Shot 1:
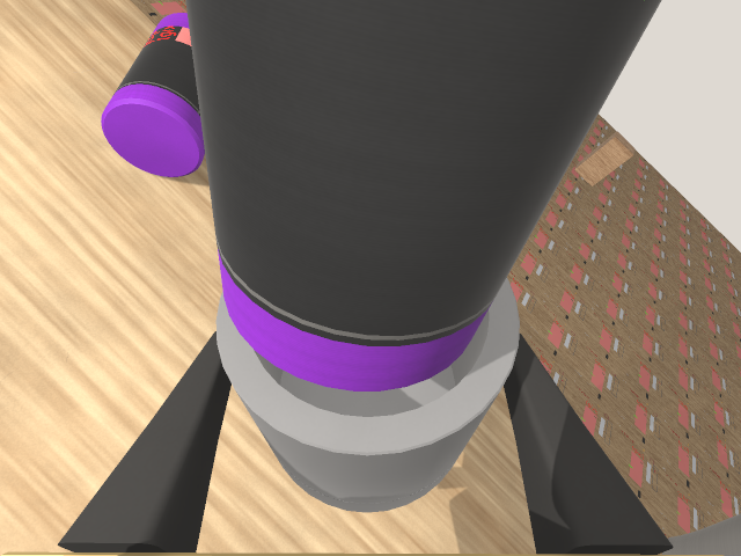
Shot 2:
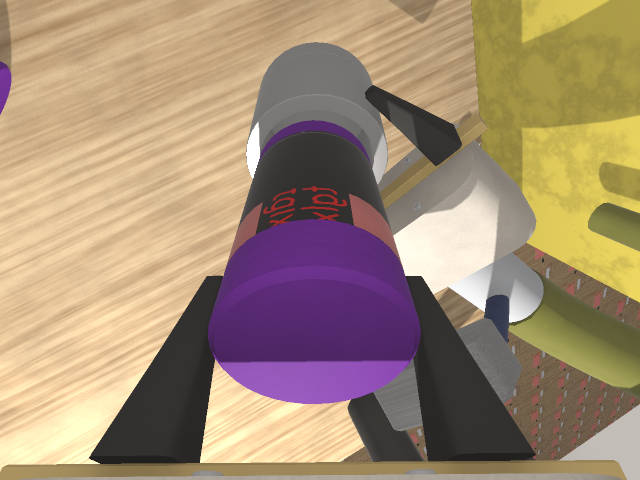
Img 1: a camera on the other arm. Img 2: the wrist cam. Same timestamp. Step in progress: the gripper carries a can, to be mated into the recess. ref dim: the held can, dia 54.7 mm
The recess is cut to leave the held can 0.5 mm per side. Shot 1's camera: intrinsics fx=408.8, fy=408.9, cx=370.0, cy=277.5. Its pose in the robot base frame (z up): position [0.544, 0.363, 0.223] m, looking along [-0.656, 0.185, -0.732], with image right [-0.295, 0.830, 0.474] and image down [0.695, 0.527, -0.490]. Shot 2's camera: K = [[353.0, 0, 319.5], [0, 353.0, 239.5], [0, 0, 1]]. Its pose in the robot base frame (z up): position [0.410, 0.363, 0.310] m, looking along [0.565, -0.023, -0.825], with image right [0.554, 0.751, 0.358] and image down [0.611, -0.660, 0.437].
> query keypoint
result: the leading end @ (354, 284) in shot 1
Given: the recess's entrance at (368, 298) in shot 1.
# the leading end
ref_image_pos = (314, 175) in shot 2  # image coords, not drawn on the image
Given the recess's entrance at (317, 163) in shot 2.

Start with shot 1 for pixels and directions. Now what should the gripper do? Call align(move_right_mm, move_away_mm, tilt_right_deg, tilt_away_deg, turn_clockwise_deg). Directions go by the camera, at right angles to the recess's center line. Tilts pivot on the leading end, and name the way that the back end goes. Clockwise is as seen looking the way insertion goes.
align(3.0, 0.5, -9, -7, 0)
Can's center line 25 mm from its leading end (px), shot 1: (374, 187)
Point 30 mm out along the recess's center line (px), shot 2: (317, 204)
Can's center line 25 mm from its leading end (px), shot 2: (314, 201)
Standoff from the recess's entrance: 6.1 mm
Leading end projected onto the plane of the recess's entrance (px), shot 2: (314, 167)
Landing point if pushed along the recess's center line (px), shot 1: (355, 300)
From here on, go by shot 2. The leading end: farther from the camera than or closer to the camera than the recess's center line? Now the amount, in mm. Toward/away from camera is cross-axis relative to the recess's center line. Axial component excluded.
2.7 mm farther
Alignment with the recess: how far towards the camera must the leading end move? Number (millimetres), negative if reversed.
2.7
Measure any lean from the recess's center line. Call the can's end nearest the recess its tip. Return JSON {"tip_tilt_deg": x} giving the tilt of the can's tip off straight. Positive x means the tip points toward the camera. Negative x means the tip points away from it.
{"tip_tilt_deg": -11}
